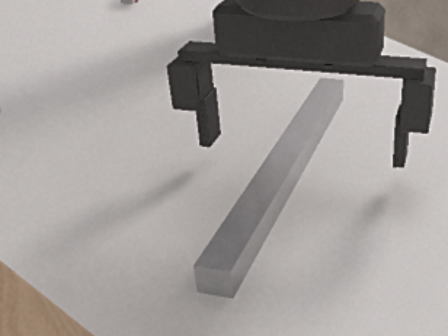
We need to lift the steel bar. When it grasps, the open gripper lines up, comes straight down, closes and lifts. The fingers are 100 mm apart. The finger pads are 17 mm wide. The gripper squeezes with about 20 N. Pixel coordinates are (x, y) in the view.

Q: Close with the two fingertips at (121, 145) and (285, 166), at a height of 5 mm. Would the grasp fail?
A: Yes.
